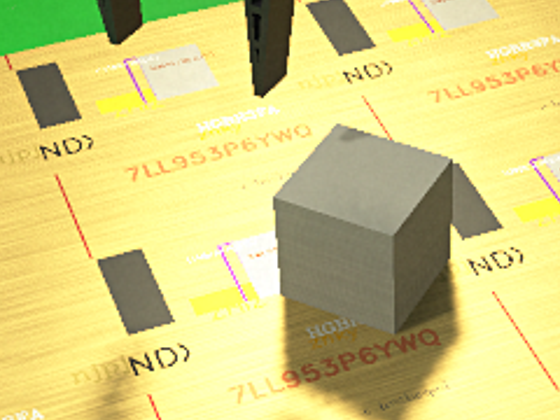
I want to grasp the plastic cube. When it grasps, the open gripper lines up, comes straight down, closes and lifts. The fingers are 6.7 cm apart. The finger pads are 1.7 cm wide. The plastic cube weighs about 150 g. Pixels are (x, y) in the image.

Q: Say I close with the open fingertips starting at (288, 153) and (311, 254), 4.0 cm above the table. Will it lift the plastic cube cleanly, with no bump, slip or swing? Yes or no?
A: No
